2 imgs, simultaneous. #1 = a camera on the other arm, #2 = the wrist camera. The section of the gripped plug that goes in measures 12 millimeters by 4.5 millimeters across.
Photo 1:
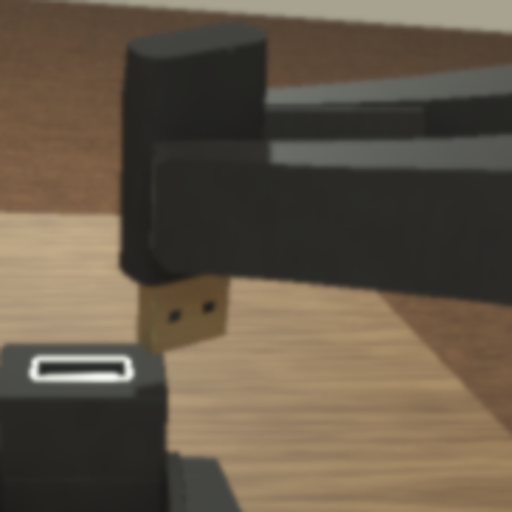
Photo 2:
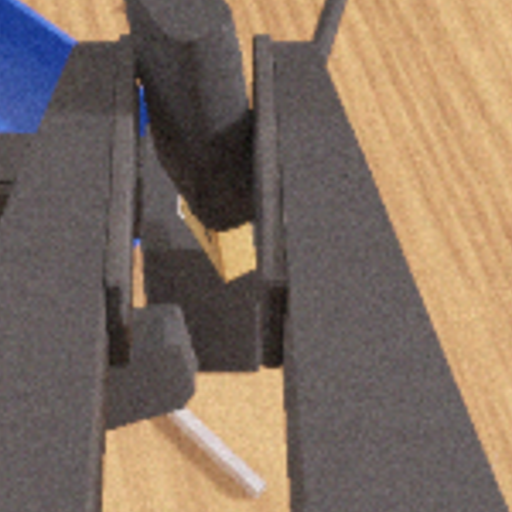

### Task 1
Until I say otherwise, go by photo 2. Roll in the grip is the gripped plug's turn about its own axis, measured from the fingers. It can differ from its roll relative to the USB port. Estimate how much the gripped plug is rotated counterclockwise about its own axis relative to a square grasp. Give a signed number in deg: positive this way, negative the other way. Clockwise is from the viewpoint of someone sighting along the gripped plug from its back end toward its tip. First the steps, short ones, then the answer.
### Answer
Across its tip, its midline runs from x=204, y=250 to x=235, y=236
Square in the fingers, that would run from x=202, y=244 to x=237, y=241
So it's rolled about 26° counterclockwise
=> 26

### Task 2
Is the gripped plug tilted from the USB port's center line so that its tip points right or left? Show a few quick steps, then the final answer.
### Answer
Tip at x=220, y=243
30 mm back along its center line: x=189, y=71
If it were straight, that would be at x=215, y=70
The difference has a component of 26.8 px left
At about 8.81 px/mm, that's 26.8 / 8.81 = 3.0 mm
Its back end leans asin(3.0 / 30) = 6° that way, so its tip points right
=> Right

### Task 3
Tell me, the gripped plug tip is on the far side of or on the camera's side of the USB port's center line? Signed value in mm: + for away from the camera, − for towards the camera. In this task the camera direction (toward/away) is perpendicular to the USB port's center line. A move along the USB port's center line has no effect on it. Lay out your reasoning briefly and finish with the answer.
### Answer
Photo 2: tip at x=220, y=243, USB port at x=200, y=180
Photo 1: tip at x=181, y=338, USB port at x=81, y=368
Let g be the gap along the axis, d the offset away from photo 2's camera, and s the offset to the right in photo 2
s ≈ 2.3 mm
In photo 2 it looks -8.0 mm out along the axis: 0.67 g + 0.74 d - 0.01 s = -8.0
In photo 1 it looks 13.8 mm across the axis (right is positive): -1.0 d - 0.01 s = 13.8
Solving: g = 3.4 mm, d = -13.8 mm
=> -13.8

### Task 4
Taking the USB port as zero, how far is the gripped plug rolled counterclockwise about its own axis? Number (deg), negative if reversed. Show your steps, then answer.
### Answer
Across its tip, its midline runs from x=204, y=250 to x=235, y=236
Matched to the USB port, that would run from x=202, y=244 to x=237, y=241
So it's rolled about 26° counterclockwise
=> 26
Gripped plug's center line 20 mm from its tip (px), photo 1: x=188, y=209
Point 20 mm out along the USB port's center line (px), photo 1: x=81, y=234
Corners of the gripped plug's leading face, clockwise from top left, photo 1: x=135, y=341, x=210, y=320, x=226, y=336, x=151, y=357
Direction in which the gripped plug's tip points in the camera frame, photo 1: [0.00, 0.82, 0.57]
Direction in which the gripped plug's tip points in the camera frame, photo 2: [0.14, 0.77, 0.62]
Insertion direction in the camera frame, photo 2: [0.04, 0.78, 0.63]
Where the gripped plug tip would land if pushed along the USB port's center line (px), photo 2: x=220, y=260
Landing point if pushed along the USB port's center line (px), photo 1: x=180, y=360

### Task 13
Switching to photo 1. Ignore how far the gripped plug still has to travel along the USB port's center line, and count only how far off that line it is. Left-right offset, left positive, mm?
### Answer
-13.7 mm

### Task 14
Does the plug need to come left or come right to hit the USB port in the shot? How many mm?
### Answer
Left, 13.7 mm

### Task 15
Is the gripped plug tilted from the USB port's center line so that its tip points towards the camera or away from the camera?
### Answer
Away

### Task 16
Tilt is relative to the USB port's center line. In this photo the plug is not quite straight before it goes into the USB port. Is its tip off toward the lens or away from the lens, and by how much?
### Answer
Away from the lens, 6°

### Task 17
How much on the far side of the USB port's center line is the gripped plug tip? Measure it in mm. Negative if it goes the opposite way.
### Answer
3.2

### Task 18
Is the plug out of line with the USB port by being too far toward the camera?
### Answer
No
